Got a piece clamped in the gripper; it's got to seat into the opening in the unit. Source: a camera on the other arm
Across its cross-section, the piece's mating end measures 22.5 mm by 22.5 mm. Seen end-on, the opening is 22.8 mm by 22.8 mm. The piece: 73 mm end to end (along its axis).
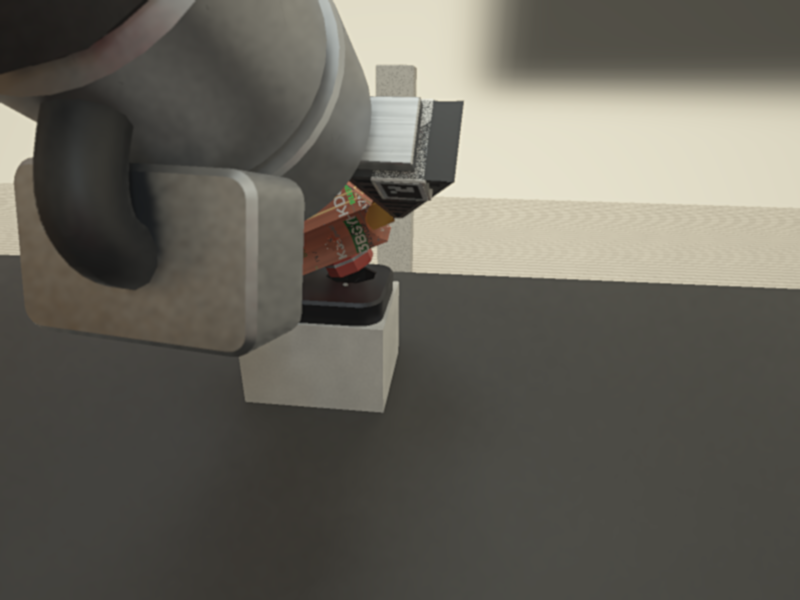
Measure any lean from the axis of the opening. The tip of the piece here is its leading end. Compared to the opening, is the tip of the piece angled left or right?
Right.
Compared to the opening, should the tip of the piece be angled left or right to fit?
Left.
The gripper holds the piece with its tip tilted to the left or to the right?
The tip is tilted to the right.
